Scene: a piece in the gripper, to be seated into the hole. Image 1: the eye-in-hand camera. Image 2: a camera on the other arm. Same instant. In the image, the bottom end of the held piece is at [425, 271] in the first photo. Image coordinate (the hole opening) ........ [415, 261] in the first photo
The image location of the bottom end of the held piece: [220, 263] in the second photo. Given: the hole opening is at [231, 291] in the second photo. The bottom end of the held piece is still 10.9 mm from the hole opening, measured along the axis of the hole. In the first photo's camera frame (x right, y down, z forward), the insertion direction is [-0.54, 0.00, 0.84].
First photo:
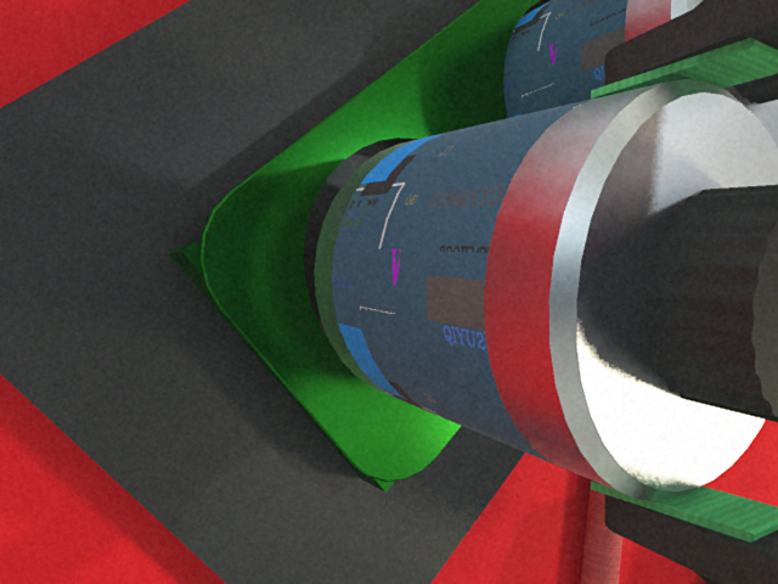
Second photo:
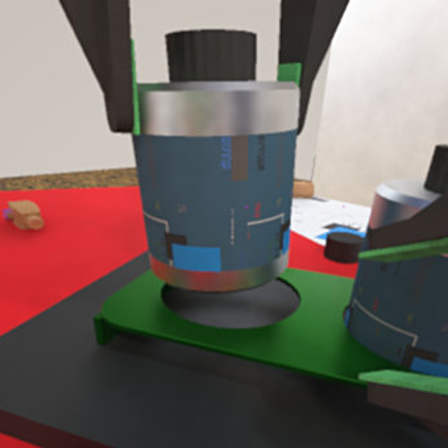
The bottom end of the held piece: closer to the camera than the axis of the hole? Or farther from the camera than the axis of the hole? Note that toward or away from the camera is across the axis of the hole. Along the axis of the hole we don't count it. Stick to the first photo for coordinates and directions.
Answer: closer
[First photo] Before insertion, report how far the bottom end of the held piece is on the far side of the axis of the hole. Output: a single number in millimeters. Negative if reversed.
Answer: -5
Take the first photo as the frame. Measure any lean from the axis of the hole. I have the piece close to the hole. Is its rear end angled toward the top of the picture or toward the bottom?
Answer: Bottom
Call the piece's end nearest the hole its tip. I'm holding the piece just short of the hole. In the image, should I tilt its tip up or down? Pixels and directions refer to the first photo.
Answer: Down
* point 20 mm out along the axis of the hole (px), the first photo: [471, 257]
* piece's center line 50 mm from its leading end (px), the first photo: [628, 289]
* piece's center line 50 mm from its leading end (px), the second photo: [214, 125]
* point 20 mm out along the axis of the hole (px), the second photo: [233, 245]
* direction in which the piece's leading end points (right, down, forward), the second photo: [0.01, 0.85, 0.53]
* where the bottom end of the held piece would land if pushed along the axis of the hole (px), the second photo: [219, 288]
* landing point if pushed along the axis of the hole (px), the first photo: [397, 272]
